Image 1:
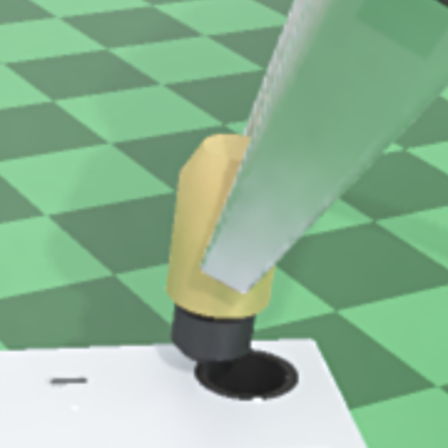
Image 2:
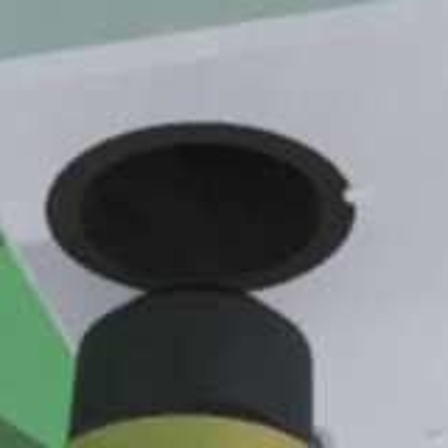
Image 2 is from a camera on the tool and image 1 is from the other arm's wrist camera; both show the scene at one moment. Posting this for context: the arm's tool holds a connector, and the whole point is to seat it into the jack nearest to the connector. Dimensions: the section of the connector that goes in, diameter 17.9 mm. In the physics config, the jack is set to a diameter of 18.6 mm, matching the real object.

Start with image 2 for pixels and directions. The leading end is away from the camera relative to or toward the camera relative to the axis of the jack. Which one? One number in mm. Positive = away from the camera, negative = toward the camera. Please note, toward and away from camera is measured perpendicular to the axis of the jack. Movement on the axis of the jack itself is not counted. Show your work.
Image 2: leading end at [196, 330], jack at [201, 214]
Image 1: leading end at [209, 351], jack at [246, 373]
Let g be the gap along the axis, d the offset away from image 2's camera, and s the offset to the right in image 2
s ≈ -0.1 mm
In image 2 it looks 8.7 mm out along the axis: 0.84 g + 0.55 d = 8.7
In image 1 it looks -8.6 mm across the axis (right is positive): -1.0 d - 0.02 s = -8.6
Solving: g = 4.7 mm, d = 8.6 mm
Final answer: +8.6
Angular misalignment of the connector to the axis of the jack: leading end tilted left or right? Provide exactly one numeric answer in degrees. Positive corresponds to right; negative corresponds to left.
+1
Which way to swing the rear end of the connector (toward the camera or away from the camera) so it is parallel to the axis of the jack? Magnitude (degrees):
4 degrees away
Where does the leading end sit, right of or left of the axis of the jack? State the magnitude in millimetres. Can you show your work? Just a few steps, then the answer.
Leading end at [196, 330], jack at [201, 214]
Gap along the axis ≈ 4.7 mm
Pushed straight in, it lands at [198, 276]
Its miss has a component of 1.0 px left
Scale that way ≈ 12.93 px/mm
Offset = 1.0 / 12.93 = 0.1 mm
Final answer: 0.1 mm left
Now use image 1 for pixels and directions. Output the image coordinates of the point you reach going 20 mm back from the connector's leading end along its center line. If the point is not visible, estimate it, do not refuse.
[221, 268]
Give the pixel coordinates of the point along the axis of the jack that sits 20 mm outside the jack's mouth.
[253, 292]
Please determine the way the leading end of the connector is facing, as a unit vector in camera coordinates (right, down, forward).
[-0.10, 0.80, 0.59]
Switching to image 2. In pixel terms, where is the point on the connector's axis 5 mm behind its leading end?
[193, 388]
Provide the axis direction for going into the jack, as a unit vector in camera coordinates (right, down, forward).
[-0.05, -0.68, 0.73]
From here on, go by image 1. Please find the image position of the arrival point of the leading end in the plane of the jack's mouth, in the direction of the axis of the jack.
[207, 370]
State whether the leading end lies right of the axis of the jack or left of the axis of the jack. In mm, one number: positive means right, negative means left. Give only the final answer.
-8.6
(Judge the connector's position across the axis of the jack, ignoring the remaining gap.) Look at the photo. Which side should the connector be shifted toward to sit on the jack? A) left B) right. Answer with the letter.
B
